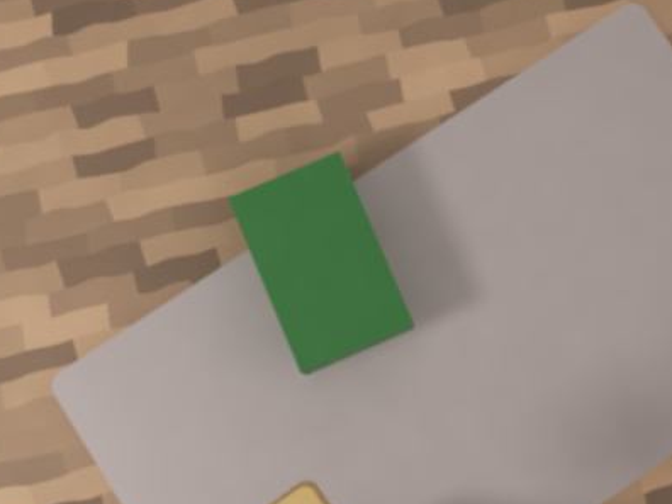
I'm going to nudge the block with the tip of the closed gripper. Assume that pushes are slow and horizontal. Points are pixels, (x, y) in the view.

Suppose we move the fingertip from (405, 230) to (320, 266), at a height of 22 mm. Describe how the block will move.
It slides along with almost no turn.
